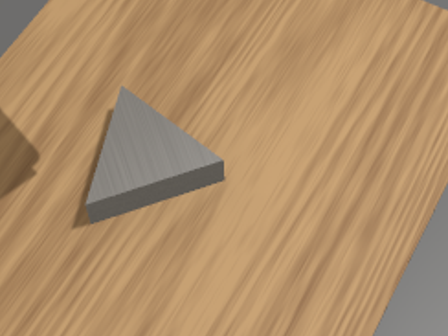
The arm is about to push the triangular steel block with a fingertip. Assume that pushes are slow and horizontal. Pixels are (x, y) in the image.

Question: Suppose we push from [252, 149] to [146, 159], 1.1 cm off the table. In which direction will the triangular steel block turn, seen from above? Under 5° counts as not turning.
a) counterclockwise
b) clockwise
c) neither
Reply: b
